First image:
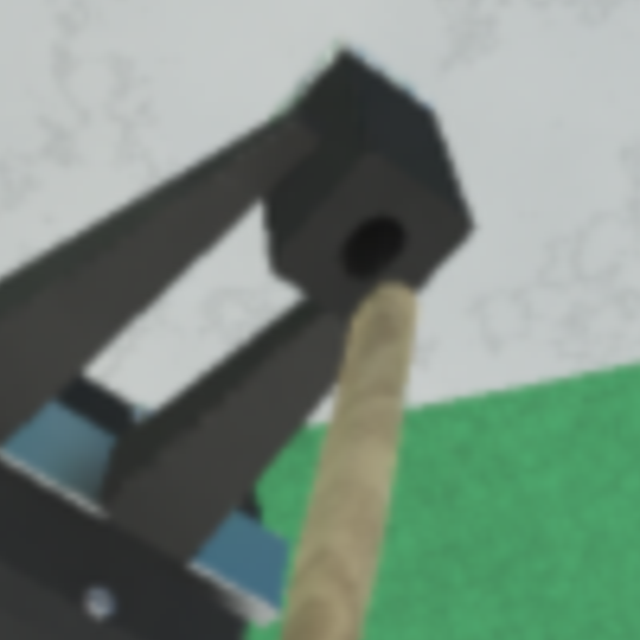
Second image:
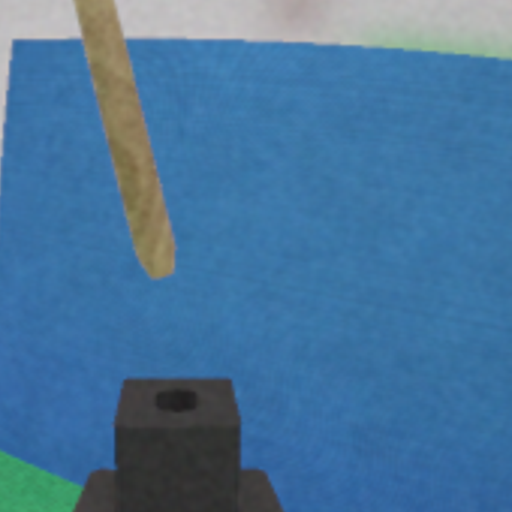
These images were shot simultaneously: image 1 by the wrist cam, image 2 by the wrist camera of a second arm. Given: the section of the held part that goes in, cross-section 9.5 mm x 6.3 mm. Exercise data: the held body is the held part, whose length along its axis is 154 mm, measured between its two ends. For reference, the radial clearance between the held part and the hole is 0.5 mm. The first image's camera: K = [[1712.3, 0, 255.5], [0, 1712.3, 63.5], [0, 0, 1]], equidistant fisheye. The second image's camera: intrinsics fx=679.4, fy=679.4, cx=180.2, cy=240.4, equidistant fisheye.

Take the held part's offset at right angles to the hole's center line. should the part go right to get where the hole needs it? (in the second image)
yes

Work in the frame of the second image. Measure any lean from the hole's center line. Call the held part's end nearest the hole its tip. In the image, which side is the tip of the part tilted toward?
Right

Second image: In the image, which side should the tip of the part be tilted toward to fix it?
Left

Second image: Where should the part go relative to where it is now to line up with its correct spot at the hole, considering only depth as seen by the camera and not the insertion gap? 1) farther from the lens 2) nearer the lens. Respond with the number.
2

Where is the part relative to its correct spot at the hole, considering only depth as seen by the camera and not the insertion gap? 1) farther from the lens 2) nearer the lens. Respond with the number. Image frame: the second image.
1
